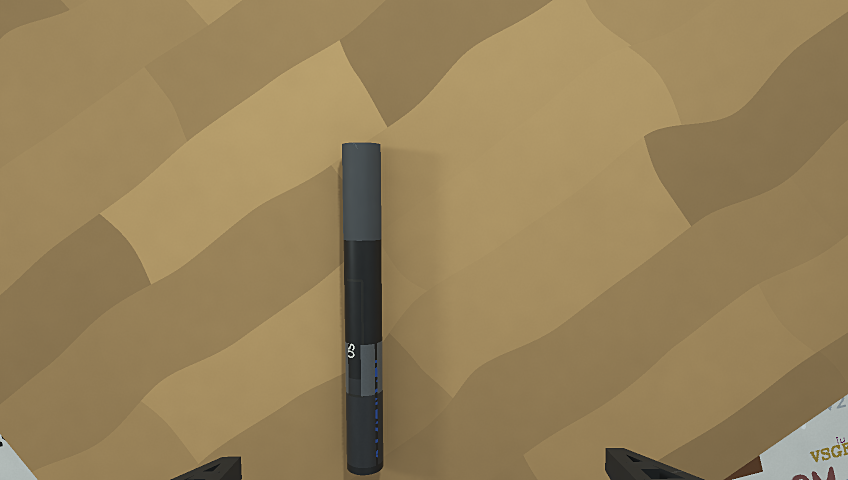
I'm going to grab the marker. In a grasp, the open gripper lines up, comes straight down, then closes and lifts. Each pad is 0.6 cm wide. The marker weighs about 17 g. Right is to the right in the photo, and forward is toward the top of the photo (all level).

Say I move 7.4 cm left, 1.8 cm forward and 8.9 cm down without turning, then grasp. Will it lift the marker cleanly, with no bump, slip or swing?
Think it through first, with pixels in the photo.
Open fingertips: [137, 321] and [360, 317]
Their height above the table: 0.9 cm
Way in: a finger hits the marker at [361, 327].
Answer: No.

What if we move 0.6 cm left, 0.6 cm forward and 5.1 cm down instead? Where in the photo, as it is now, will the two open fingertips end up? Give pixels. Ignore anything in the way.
[273, 378] and [539, 373]

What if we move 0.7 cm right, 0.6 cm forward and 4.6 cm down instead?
[305, 382] and [577, 376]

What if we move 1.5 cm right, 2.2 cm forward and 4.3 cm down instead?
[327, 341] and [605, 335]

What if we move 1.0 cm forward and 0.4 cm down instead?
[245, 422] and [600, 415]
